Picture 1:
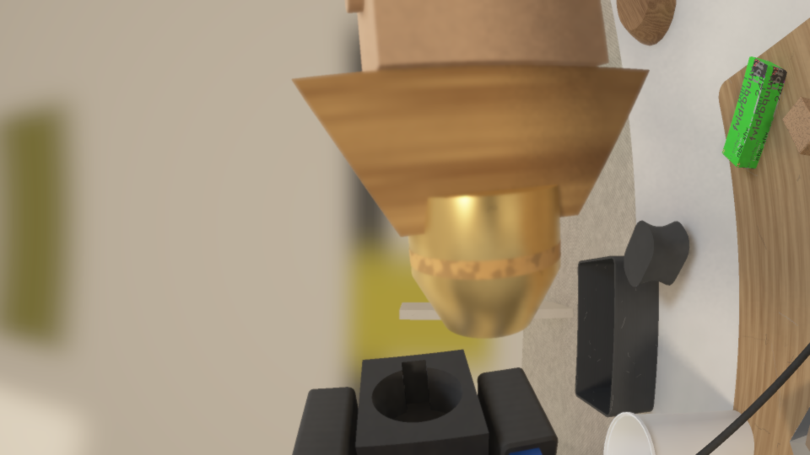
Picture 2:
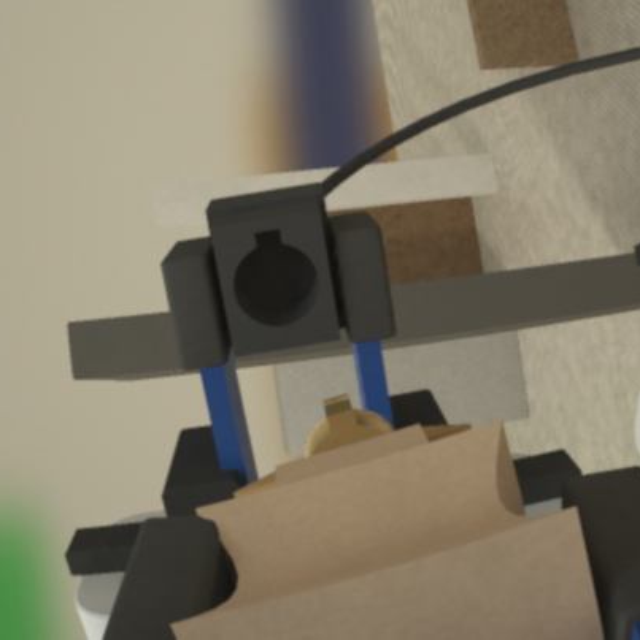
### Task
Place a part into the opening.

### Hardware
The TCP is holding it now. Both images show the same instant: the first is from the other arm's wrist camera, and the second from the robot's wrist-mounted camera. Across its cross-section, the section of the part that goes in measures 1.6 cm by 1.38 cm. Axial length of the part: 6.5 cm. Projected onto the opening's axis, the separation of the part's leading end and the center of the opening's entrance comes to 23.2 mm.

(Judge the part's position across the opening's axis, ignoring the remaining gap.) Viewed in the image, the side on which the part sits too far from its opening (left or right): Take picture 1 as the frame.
Right
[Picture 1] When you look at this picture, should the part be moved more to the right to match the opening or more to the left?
left
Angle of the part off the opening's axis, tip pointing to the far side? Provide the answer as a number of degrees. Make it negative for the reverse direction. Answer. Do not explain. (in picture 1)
-5
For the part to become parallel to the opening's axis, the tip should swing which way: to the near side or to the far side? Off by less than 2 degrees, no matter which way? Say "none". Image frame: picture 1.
Far side
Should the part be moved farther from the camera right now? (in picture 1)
Yes
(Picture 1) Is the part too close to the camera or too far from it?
Too close
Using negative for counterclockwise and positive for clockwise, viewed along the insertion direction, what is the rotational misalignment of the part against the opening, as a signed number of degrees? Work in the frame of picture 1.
-7°
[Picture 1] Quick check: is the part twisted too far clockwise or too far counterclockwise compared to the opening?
counterclockwise
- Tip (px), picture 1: [488, 319]
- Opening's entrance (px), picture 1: [417, 392]
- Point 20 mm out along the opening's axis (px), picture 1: [405, 279]
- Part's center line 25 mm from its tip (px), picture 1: [469, 51]
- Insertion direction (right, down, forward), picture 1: [0.10, 0.96, 0.28]
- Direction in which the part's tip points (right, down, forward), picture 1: [0.09, 0.98, 0.19]
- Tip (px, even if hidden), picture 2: [350, 441]
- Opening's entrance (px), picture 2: [276, 285]
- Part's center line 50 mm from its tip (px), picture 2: [395, 617]
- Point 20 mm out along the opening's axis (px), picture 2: [276, 318]
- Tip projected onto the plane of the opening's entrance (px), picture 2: [338, 386]
